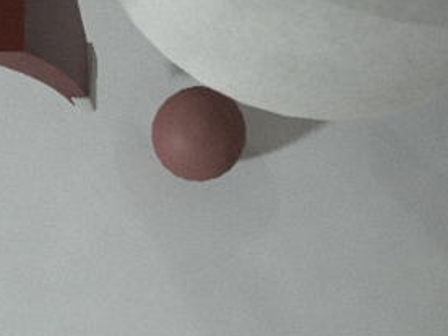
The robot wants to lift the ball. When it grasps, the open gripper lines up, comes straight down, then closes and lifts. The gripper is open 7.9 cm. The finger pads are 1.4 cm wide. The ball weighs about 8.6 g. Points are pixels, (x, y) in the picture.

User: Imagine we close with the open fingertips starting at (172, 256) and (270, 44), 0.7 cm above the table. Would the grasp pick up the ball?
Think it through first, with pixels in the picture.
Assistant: Way in: clear.
The fingers overlap it by 2.3 cm from their tips.
Width at the pads: 2.9 cm
Once gripped, the pads press on it about 5° from head-on.
Weight: about 8.6 g
Center of mass: (198, 134), 0.9 cm horizontally from the middle of where it's gripped
The pads can hold that.
Answer: Yes
